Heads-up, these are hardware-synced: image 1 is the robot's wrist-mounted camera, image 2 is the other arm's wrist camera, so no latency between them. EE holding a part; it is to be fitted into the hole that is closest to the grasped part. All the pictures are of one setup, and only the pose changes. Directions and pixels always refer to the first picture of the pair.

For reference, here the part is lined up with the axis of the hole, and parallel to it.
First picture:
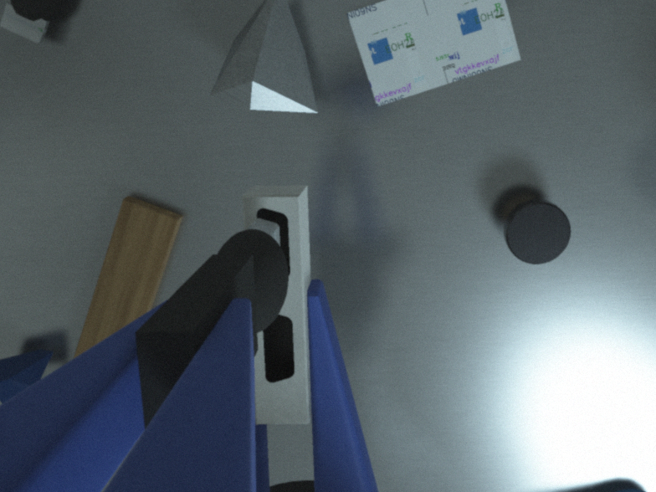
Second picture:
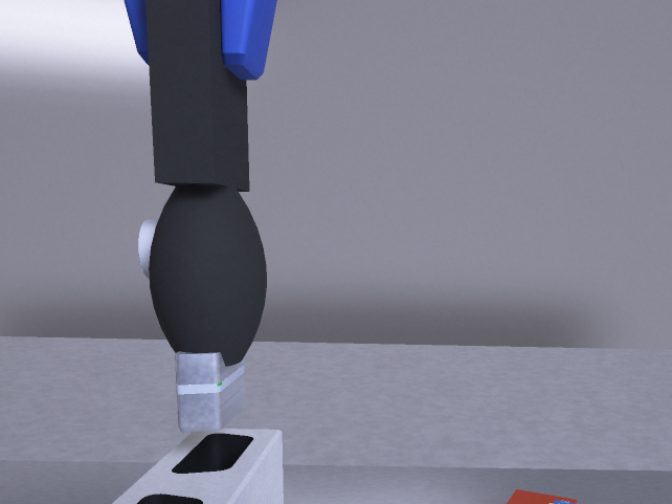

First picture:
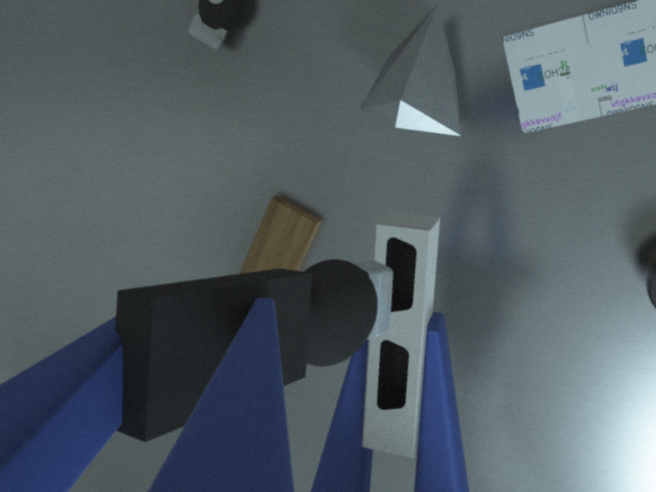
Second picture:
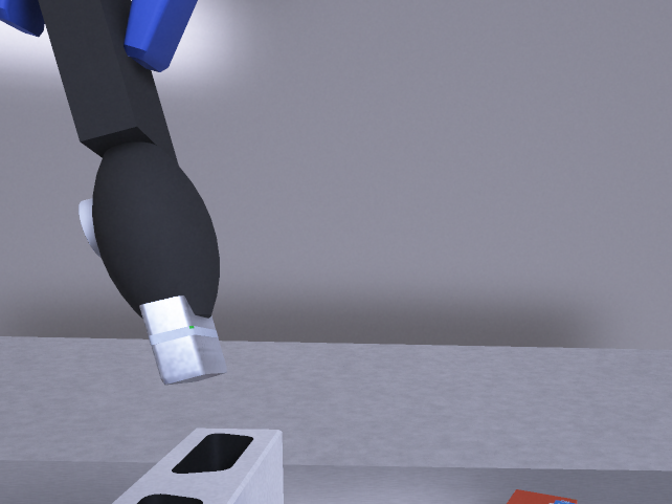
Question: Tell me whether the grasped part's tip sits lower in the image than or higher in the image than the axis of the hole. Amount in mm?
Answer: lower, 2.3 mm
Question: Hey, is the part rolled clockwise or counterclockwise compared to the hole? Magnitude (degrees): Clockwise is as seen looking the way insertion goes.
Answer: counterclockwise, 4 deg
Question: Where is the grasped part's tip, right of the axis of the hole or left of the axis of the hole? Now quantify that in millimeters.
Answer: left, 2.0 mm
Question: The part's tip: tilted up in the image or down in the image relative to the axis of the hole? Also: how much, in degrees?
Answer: down, 10 deg

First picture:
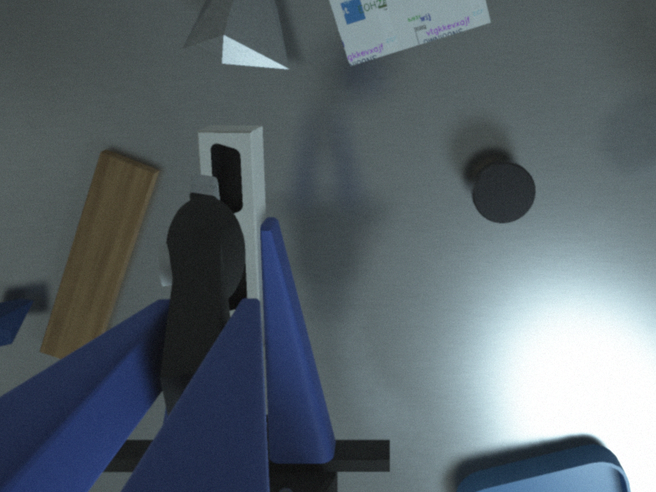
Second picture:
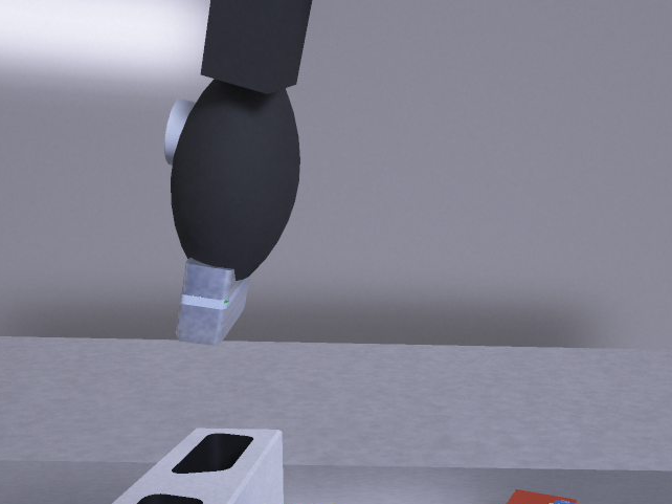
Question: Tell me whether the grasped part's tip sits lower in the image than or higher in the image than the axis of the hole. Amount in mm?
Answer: lower, 2.3 mm
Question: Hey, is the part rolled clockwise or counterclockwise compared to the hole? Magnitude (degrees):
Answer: counterclockwise, 1 deg
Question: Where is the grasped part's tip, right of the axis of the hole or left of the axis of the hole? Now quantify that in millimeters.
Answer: right, 0.8 mm
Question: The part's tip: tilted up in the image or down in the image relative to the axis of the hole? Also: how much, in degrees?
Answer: up, 13 deg

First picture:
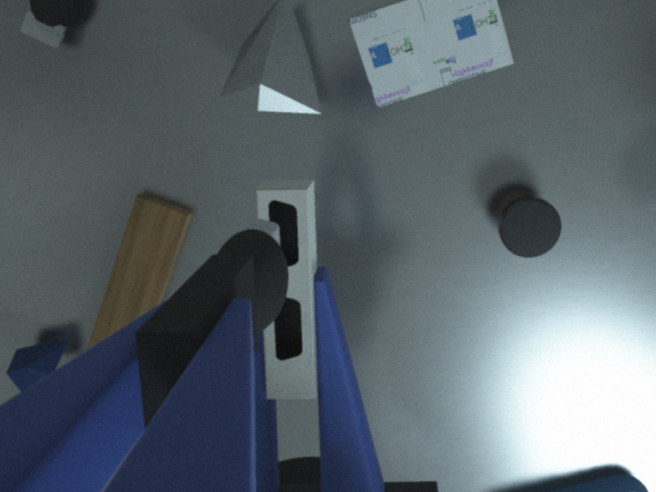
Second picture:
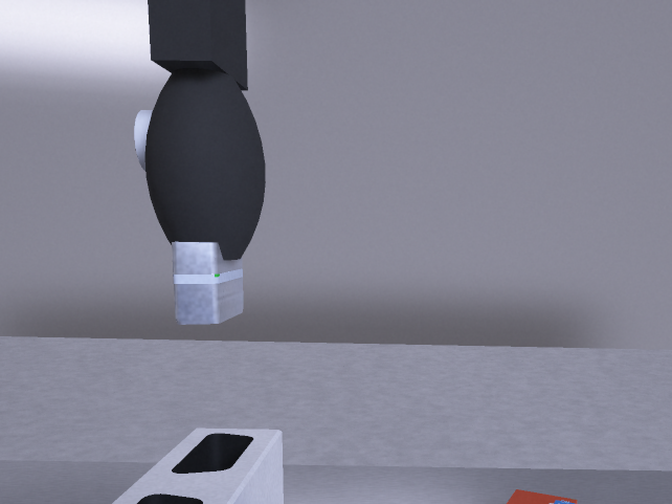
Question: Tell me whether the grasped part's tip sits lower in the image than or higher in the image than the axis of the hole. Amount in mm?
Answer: higher, 1.2 mm
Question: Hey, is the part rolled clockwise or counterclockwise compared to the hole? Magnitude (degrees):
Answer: 0 deg
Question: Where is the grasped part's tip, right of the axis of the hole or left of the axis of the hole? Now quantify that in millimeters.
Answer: 0.0 mm
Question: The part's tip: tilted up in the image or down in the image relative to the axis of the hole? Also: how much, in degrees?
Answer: 0 deg
